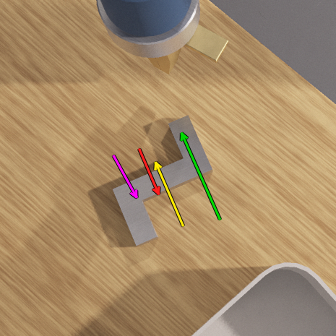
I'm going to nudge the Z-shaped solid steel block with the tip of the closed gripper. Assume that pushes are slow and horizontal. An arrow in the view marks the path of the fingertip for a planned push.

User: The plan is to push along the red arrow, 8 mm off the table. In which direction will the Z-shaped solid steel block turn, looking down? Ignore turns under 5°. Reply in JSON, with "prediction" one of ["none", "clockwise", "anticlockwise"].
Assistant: {"prediction": "anticlockwise"}
